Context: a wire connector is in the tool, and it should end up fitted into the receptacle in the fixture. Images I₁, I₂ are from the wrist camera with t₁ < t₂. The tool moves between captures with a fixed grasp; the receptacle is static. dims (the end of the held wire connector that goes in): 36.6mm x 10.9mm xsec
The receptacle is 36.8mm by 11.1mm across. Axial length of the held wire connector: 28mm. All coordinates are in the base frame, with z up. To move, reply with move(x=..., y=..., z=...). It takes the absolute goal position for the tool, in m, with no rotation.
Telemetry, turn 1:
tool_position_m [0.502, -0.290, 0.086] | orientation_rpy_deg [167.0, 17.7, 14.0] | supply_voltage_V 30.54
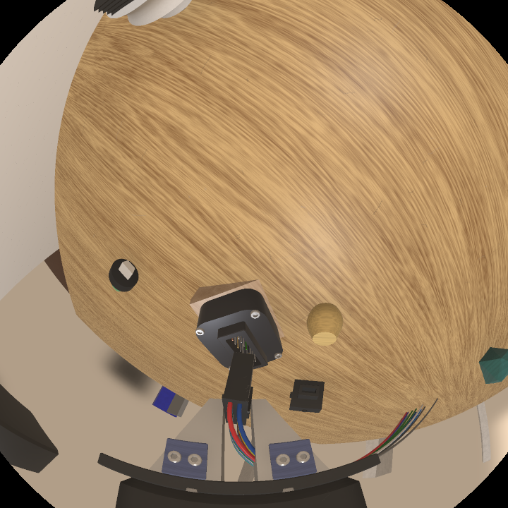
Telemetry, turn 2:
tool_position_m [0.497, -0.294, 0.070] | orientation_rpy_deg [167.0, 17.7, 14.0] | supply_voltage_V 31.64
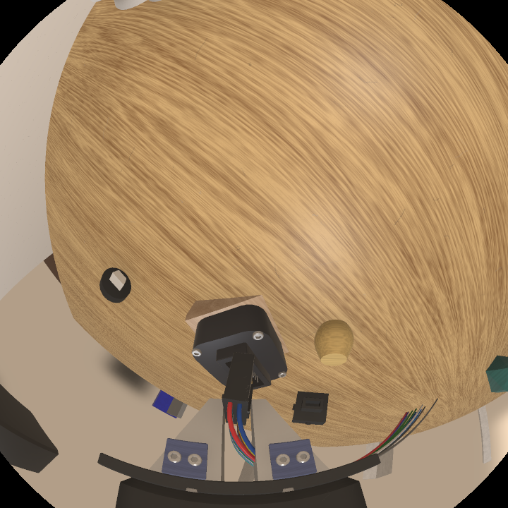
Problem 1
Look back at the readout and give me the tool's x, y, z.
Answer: [0.497, -0.294, 0.070]
